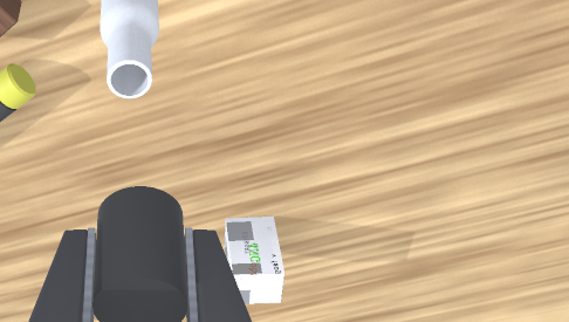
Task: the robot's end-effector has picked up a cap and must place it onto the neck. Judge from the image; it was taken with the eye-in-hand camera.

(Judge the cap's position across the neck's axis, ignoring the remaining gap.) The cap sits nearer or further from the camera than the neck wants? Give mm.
Nearer, 5 mm.
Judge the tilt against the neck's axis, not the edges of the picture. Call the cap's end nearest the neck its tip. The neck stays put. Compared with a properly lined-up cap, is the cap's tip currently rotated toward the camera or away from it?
The tip is rotated 2° toward the camera.
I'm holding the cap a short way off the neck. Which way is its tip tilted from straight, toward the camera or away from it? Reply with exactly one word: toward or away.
toward
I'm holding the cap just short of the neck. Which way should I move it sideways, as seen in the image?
Left.
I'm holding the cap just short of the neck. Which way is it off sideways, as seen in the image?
Right.
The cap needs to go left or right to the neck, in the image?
Left
